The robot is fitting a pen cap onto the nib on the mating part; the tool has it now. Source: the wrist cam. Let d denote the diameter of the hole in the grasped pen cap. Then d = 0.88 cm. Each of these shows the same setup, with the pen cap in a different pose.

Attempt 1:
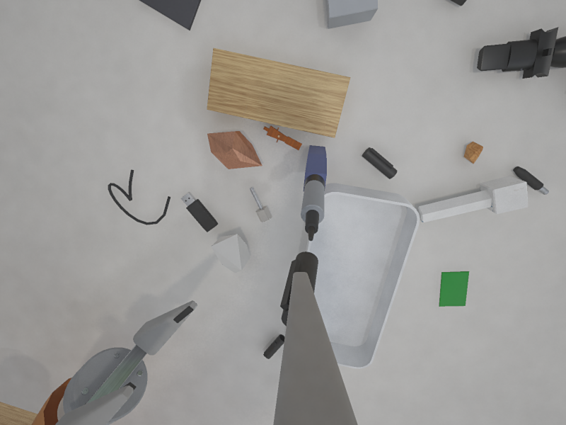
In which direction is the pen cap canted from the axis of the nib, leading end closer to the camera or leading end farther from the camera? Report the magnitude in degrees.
1.2° closer

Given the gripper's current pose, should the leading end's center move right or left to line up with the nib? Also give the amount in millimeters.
1.1 mm right
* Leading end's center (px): [306, 260]
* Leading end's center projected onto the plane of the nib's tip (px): [308, 246]
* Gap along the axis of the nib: 12.1 mm

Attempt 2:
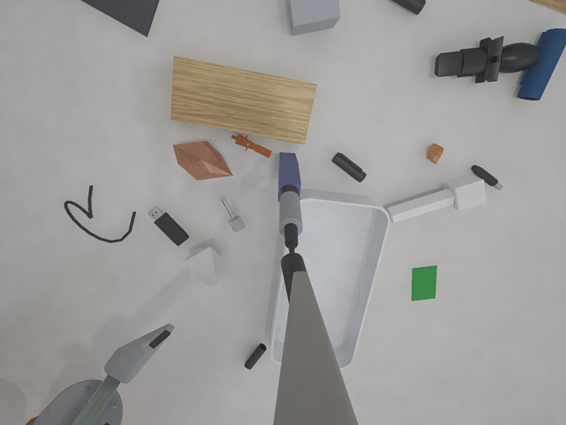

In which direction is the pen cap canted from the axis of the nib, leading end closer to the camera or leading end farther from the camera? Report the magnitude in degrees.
0.5° closer

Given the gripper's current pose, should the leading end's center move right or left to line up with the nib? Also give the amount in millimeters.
0.2 mm right
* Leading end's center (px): [291, 261]
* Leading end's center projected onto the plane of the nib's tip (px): [291, 255]
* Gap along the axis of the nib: 5.2 mm

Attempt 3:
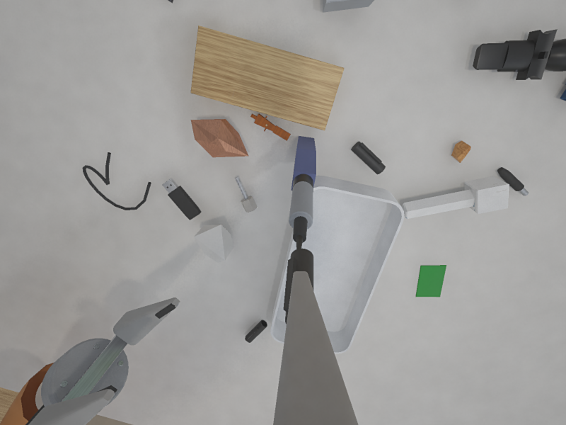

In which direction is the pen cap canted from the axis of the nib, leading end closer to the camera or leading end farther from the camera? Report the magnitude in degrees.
0.5° closer

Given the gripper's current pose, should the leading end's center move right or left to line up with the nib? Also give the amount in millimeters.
1.9 mm left
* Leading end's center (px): [302, 256]
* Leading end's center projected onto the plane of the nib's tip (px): [302, 248]
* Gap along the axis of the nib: 5.9 mm

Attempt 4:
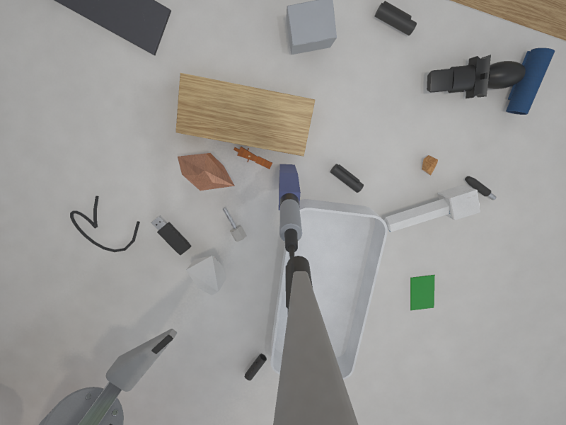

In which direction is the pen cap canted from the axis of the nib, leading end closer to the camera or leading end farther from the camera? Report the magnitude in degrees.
2.6° farther

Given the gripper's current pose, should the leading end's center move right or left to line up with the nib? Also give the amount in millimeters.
3.0 mm left
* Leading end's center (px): [298, 265]
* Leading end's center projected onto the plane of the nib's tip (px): [297, 253]
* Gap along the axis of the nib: 10.7 mm
